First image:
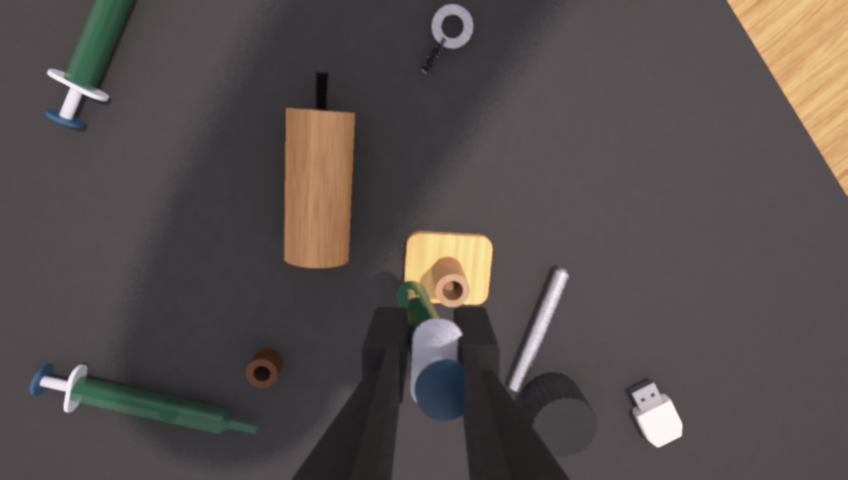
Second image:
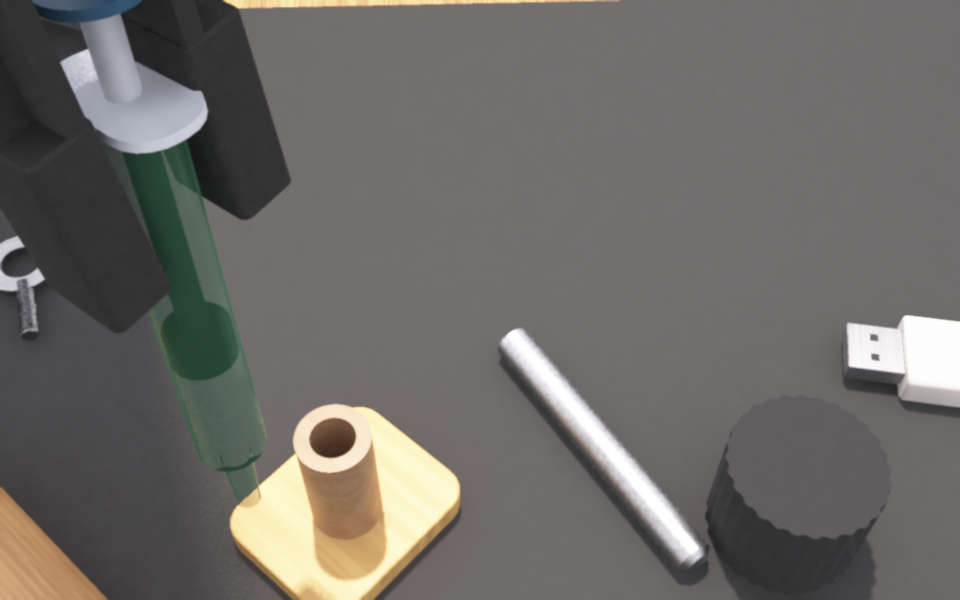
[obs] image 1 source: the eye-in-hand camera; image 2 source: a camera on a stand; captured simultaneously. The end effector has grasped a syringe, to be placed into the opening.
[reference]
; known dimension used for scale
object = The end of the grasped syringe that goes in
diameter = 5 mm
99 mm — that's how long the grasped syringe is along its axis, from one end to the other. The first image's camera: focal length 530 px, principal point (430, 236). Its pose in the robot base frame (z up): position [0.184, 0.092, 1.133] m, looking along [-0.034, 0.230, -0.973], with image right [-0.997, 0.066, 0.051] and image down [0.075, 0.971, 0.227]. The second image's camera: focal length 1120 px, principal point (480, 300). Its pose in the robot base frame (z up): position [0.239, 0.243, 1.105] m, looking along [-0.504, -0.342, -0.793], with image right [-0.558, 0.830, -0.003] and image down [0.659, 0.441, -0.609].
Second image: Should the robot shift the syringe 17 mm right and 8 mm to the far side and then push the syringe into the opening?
Not yet. Tilt the syringe's tail end 7° to the near side, pivoting on its tip. Then make that move, and slide it straight in.
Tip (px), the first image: (408, 285)
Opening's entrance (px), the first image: (452, 290)
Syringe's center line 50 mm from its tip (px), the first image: (421, 323)
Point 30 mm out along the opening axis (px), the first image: (460, 318)
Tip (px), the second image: (249, 498)
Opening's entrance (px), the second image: (332, 437)
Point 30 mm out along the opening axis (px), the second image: (312, 340)
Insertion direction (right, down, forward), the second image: [0.00, 0.61, 0.79]
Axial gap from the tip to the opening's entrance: 1 mm
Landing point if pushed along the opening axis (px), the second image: (250, 501)
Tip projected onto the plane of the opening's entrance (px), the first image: (408, 284)
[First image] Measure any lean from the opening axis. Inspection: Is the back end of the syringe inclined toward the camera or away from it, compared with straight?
The back end is inclined 4° toward the camera.
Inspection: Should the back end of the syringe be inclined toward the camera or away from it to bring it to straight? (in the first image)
The back end should be inclined 4° away from the camera.
